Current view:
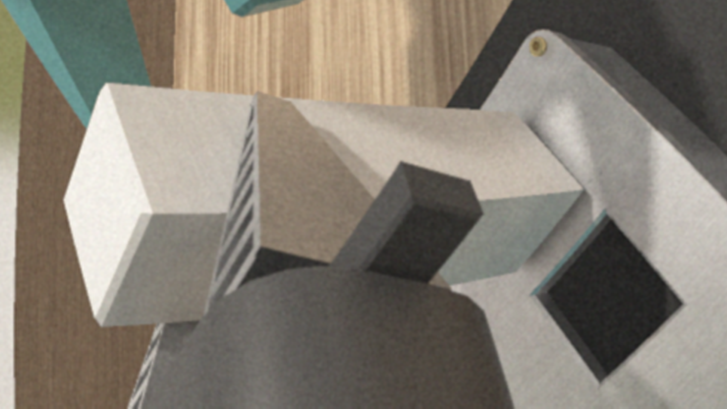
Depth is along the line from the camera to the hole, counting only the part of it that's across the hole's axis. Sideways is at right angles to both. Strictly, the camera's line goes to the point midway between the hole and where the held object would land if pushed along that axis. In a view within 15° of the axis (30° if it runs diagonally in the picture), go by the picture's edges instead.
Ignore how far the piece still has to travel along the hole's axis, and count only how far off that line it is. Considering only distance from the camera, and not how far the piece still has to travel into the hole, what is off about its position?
It is too far from the camera
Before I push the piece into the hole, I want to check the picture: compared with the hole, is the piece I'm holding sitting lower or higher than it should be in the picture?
higher
